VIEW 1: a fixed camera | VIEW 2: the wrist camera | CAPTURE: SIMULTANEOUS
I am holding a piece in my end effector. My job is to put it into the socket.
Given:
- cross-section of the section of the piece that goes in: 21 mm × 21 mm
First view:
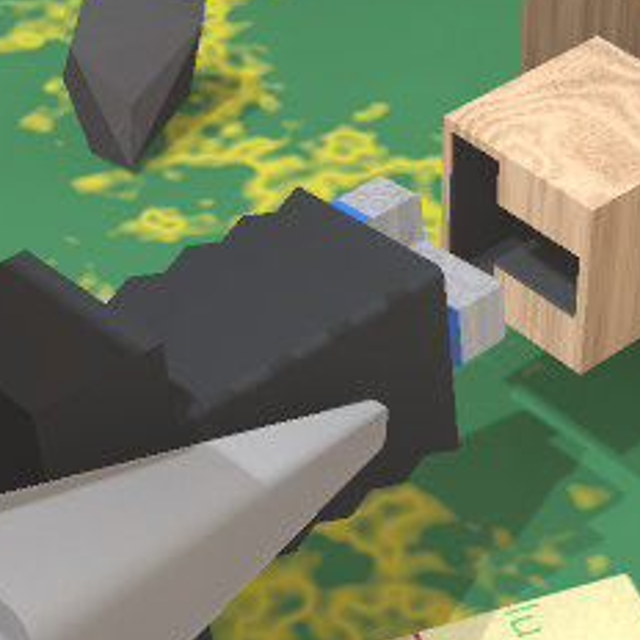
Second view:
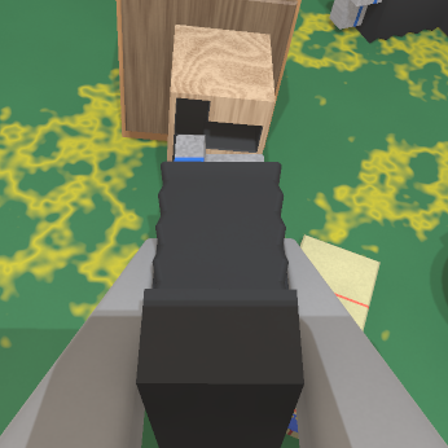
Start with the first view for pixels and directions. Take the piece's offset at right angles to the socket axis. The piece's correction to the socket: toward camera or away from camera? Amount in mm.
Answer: Away from camera, 2 mm.

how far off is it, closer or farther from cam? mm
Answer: closer, 2 mm

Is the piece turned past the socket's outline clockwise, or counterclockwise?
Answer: counterclockwise

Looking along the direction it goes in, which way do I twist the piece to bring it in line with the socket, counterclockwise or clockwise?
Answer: Twist it 6.5° clockwise.

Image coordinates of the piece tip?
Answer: x=447, y=275

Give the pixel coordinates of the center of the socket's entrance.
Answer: x=512, y=245

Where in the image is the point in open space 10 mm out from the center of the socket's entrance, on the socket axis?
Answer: x=453, y=278

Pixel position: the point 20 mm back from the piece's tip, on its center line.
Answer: x=323, y=348

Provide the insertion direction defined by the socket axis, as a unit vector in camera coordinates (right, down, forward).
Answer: [0.76, -0.41, 0.50]

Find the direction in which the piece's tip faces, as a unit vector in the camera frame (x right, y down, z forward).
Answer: [0.77, -0.42, 0.49]

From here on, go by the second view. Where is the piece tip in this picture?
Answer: x=220, y=164

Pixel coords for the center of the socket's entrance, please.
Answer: x=217, y=136

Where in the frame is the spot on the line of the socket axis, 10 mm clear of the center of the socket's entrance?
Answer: x=217, y=163

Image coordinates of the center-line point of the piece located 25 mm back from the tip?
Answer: x=220, y=246

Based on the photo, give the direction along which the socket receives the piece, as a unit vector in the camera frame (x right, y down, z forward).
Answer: [0.00, -0.84, 0.54]

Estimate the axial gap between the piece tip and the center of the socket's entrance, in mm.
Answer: 12

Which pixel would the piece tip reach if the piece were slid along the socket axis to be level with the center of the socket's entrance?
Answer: x=220, y=131

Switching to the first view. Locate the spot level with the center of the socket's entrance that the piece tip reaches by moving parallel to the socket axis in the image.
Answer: x=516, y=236
